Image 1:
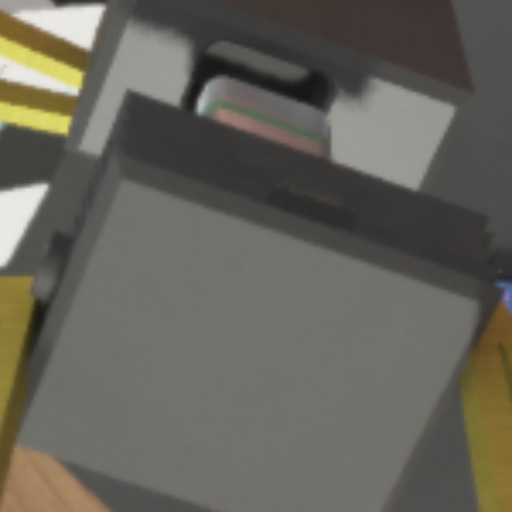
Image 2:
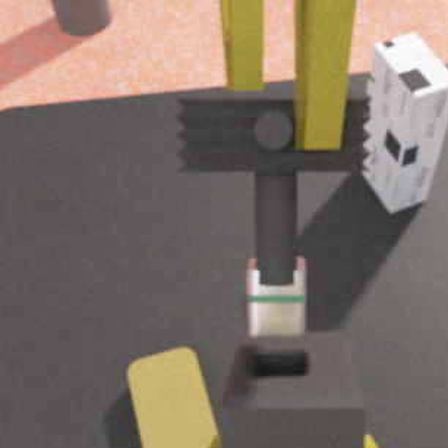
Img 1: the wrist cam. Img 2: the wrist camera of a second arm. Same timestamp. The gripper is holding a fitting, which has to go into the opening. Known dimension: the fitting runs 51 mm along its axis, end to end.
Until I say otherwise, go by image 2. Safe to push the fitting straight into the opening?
Yes. It's lined up and straight, so push it straight in.
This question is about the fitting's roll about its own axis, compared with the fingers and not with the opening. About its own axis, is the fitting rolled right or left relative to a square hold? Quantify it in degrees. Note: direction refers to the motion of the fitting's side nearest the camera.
19° left
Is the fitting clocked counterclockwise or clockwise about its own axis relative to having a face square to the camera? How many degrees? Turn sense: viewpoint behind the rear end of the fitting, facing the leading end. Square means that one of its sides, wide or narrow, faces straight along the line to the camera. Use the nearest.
1° clockwise
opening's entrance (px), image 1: (257, 100)
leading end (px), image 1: (256, 130)
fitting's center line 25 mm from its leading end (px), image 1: (251, 234)
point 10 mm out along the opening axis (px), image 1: (255, 136)
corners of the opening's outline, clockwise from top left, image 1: (212, 38), (335, 82), (300, 161), (179, 118)
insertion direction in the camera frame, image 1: [0.03, -0.34, 0.94]
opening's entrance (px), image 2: (277, 362)
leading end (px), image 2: (277, 326)
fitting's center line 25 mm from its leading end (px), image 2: (276, 217)
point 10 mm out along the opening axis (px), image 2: (277, 320)
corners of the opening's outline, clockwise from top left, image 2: (251, 350), (305, 350), (306, 375), (246, 375)
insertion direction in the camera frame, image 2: [0.00, 0.98, 0.19]
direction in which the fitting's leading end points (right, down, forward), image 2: [0.00, 0.98, 0.19]
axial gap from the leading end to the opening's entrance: 8 mm
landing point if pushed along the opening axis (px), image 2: (277, 362)
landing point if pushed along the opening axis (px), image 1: (257, 100)
